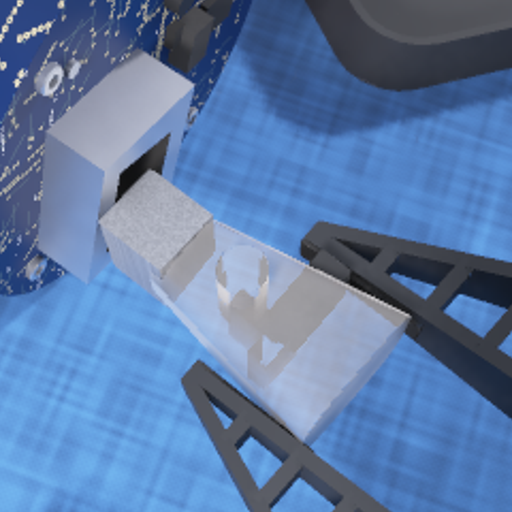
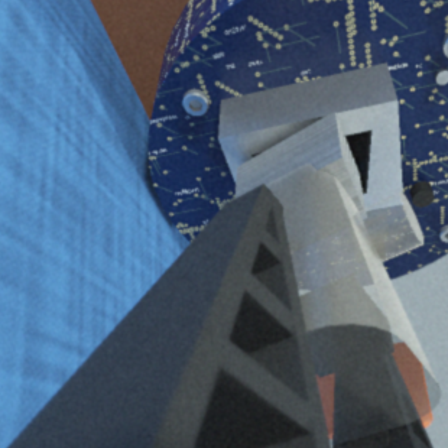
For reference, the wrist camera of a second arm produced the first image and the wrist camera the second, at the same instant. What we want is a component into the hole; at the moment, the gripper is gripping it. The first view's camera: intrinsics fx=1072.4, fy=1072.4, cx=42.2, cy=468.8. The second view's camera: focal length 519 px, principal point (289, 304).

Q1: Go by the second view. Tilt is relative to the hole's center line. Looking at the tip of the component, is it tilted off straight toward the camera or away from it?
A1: Away
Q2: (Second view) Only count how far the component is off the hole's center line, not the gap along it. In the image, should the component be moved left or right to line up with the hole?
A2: Right
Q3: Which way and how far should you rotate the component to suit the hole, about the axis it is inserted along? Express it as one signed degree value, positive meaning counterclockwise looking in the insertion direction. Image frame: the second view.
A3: -20°
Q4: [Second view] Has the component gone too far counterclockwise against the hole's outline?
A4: Yes
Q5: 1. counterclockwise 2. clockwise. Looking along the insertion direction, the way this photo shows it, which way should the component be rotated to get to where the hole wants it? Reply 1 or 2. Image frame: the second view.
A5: 2
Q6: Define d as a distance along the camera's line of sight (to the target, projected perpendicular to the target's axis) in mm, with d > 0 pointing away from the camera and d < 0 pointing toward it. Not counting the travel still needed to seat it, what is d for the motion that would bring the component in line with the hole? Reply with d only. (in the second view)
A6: 4.1
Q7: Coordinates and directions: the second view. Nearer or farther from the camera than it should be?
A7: nearer
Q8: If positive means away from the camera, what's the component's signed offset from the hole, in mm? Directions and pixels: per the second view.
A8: -4.1 mm
